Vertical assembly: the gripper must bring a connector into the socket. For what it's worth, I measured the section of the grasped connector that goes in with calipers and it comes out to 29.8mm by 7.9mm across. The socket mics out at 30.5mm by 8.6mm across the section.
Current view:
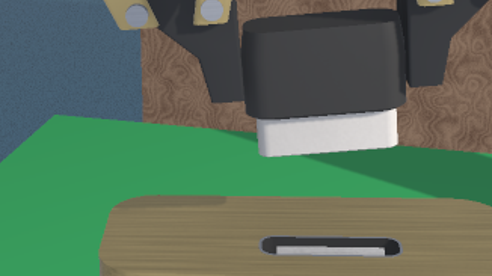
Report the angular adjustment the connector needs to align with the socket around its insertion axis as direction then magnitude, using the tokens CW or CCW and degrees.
CW 2

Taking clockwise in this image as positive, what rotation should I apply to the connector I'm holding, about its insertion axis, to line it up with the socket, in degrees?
+2°

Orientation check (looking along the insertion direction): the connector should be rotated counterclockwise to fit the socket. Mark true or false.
False

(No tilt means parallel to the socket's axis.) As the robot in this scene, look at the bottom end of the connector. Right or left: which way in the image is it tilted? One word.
right

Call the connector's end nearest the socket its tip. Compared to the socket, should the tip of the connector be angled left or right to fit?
Left.

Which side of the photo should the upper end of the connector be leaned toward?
The right.

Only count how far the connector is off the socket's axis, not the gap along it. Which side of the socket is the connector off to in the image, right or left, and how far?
Left, 1.3 mm

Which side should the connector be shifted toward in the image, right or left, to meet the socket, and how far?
Right, 1.3 mm

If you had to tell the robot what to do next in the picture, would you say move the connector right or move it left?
I'd say move it right.
